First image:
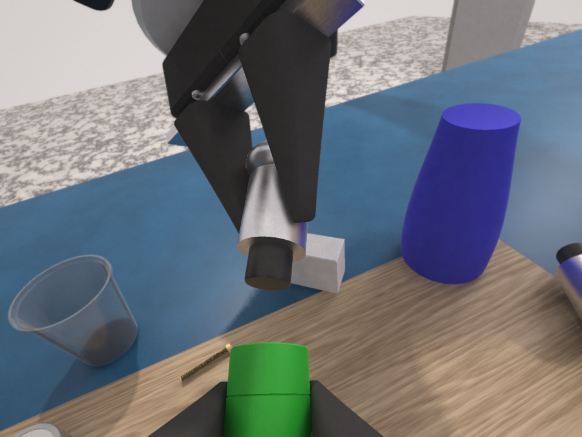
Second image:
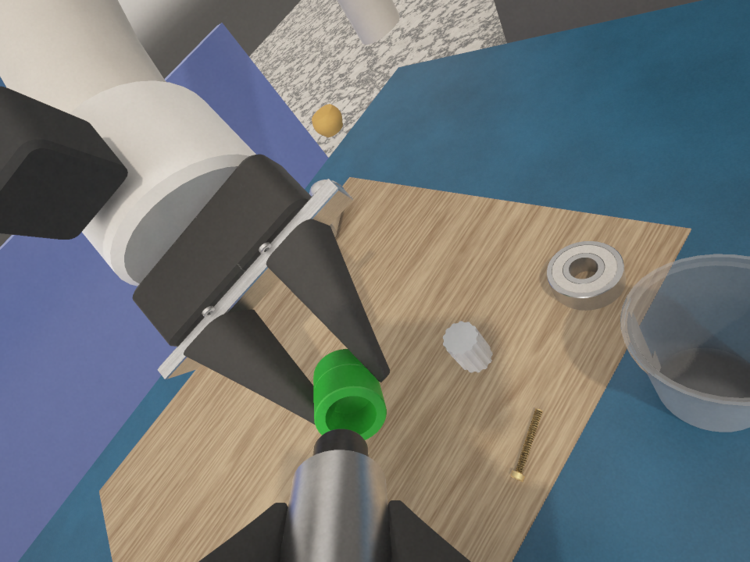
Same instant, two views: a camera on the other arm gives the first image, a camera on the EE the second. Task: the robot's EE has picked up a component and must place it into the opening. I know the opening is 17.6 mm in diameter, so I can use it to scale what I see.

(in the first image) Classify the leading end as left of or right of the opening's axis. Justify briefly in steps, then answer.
Leading end at [267, 284], opening at [269, 349]
Gap along the axis ≈ 19.1 mm
Pushed straight in, it lands at [265, 345]
Its miss has a component of 4.2 px left
Scale that way ≈ 3.21 px/mm
Offset = 4.2 / 3.21 = 1.3 mm
So: Left
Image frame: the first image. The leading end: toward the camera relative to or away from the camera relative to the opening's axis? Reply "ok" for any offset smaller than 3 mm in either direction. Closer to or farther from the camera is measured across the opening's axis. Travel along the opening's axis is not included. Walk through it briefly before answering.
The first image: leading end at [267, 284], opening at [269, 349]
The second image: leading end at [341, 448], opening at [351, 416]
Let g be the gap along the axis, d the offset away from the first image's camera, and s the offset to the right in the first image
s ≈ -1.3 mm
In the first image it looks 20.1 mm out along the axis: 0.99 g - 0.15 d = 20.1
In the second image it looks -4.2 mm across the axis (right is positive): 0.68 d - 0.73 s = -4.2
Solving: g = 19.2 mm, d = -7.6 mm
So: Toward
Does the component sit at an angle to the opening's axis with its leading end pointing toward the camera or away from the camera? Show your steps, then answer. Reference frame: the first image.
Leading end at [267, 284]
30 mm back along its center line: [276, 207]
If it were straight, that would be at [269, 209]
The difference has a component of 2.9 px toward the camera
At about 1.45 px/mm, that's 2.9 / 1.45 = 2.0 mm
Its tail end leans asin(2.0 / 30) = 4° that way, so its leading end points away from the camera
So: Away
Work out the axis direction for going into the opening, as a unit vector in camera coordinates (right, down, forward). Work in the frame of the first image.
[0.01, 0.85, -0.53]
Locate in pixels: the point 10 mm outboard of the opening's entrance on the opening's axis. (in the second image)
[354, 438]
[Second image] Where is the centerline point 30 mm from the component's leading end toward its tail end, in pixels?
[336, 557]
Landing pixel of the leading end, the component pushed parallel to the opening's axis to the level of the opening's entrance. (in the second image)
[336, 404]
